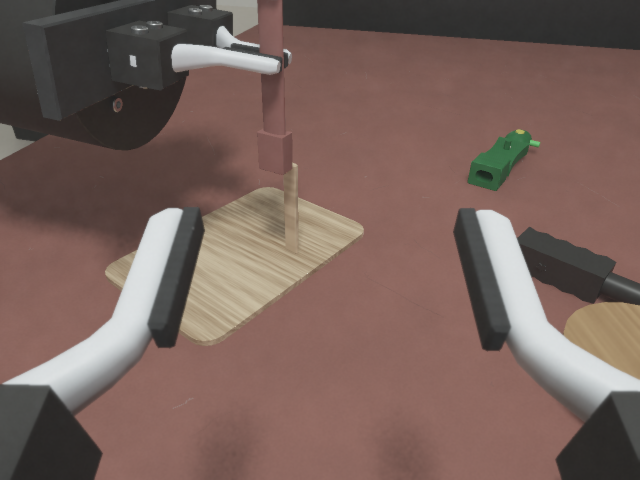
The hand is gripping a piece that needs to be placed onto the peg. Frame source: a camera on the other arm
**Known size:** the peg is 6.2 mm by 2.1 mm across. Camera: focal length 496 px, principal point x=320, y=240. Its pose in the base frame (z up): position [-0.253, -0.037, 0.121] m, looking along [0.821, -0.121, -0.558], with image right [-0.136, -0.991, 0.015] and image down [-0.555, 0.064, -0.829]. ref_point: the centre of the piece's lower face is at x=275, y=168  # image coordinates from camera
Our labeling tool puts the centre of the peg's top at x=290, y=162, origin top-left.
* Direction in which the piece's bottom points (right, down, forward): [-0.02, 0.83, 0.56]
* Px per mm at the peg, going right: 2.7

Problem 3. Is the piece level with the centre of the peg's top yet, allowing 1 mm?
Yes
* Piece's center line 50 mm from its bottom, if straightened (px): x=270, y=19
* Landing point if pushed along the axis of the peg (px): x=275, y=169

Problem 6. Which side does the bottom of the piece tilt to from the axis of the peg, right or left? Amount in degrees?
0°

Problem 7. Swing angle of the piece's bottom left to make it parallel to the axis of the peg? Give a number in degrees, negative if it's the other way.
0

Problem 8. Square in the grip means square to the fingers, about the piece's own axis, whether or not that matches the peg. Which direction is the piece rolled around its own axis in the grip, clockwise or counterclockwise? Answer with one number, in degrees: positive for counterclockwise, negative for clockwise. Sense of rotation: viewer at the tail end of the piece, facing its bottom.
-14

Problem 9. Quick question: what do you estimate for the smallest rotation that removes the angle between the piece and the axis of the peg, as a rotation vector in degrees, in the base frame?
[0, 0, 0]

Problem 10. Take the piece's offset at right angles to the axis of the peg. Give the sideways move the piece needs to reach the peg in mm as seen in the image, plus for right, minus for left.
+5.3 mm

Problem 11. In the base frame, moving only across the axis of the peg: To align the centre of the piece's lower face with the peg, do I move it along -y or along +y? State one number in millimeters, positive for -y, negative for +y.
5.6

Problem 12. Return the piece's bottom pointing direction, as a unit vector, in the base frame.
[0.00, 0.00, -1.00]

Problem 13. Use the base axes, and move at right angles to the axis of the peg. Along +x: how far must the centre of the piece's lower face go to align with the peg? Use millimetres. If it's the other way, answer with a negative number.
5.0

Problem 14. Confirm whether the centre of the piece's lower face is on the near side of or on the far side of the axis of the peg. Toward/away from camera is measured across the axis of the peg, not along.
Near side

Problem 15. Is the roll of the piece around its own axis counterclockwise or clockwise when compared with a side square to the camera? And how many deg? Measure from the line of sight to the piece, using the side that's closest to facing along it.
Clockwise, 35°
